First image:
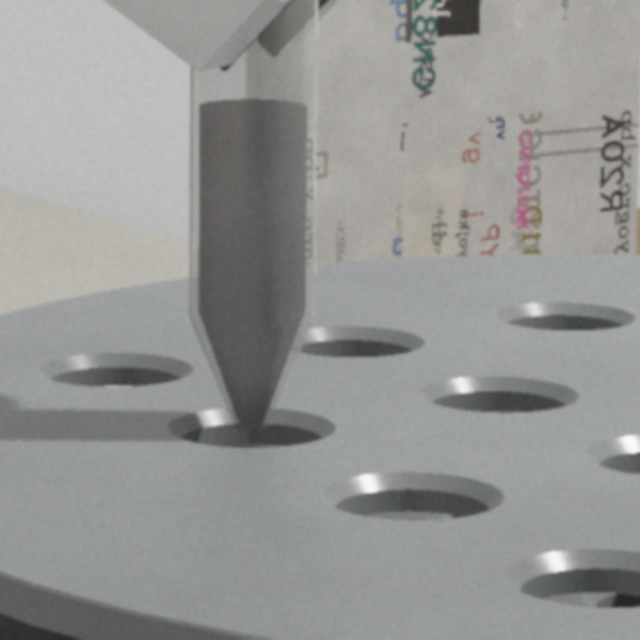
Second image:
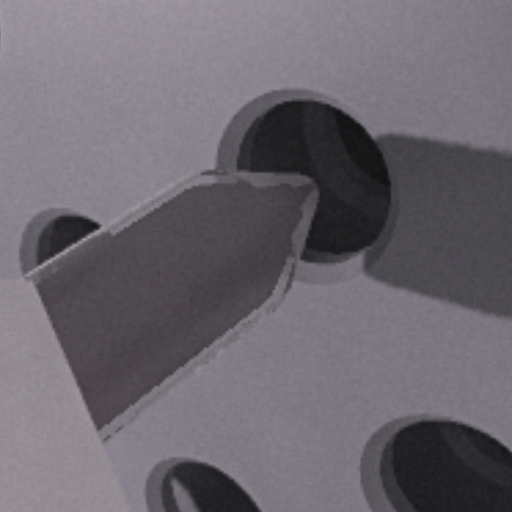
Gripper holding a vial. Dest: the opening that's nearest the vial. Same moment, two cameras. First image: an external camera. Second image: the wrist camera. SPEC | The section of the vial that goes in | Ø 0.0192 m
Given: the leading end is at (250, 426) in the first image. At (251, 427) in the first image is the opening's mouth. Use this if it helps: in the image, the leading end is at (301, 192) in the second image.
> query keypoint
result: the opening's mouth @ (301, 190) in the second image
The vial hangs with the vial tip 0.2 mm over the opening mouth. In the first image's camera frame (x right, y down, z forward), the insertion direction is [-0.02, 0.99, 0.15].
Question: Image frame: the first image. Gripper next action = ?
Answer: It's lined up and straight, so push it straight in.

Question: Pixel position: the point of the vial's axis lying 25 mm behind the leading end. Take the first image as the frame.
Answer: (252, 266)

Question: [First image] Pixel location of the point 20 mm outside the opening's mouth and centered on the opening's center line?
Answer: (252, 299)

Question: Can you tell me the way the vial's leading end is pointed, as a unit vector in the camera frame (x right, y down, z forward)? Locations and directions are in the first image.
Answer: [-0.02, 0.99, 0.15]

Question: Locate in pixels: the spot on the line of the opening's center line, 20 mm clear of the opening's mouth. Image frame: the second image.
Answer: (209, 255)

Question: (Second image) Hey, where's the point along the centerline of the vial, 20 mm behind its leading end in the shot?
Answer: (209, 257)

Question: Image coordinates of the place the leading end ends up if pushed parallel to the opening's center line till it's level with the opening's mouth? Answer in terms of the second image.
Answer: (302, 192)

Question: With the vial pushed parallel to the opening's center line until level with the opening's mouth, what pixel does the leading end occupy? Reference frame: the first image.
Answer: (250, 427)
